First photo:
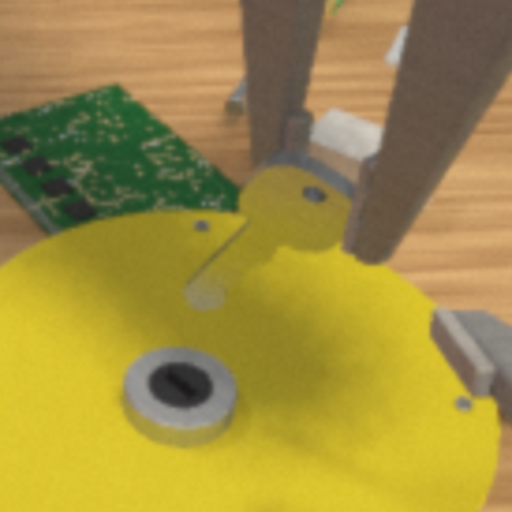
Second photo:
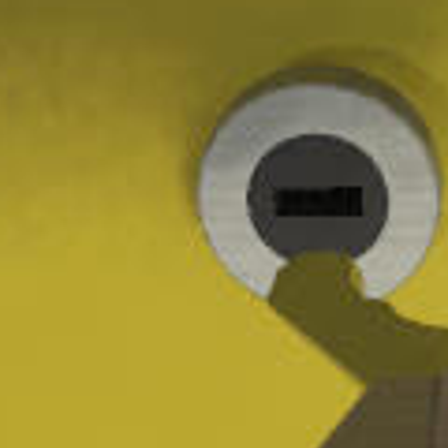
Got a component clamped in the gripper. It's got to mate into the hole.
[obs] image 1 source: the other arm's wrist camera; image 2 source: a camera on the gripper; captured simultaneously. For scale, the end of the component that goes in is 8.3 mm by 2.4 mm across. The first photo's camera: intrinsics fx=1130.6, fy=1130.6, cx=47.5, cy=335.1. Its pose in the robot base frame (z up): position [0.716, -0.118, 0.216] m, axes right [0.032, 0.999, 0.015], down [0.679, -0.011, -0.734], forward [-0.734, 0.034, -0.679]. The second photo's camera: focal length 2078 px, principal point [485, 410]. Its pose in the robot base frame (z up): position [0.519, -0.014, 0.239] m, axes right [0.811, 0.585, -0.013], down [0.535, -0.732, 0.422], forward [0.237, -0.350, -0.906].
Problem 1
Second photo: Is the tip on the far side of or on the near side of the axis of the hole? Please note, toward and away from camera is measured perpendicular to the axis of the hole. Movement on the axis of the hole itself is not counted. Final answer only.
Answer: Near side
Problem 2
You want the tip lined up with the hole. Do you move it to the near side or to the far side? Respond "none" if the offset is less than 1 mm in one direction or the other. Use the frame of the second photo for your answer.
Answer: Far side
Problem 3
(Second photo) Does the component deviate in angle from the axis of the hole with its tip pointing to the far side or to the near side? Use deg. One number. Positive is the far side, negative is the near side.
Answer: 9
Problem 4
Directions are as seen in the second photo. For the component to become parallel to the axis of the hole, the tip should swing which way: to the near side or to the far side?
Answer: Near side
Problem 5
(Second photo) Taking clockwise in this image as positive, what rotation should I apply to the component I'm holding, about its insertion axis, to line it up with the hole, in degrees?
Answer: +30°
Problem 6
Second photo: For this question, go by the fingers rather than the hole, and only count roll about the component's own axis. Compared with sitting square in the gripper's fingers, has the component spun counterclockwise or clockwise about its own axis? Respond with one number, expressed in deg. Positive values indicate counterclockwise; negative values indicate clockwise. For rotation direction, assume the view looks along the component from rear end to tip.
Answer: 30
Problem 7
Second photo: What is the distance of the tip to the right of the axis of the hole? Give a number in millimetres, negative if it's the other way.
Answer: -0.4
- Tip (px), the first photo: [196, 302]
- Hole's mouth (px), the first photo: [180, 384]
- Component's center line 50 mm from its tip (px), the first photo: [325, 179]
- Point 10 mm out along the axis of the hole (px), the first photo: [185, 351]
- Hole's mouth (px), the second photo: [318, 202]
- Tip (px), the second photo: [295, 271]
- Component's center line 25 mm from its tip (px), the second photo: [418, 367]
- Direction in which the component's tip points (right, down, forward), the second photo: [-0.47, -0.36, 0.80]
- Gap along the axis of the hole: 22.9 mm
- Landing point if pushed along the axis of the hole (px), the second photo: [317, 188]
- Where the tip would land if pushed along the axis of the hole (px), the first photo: [185, 382]
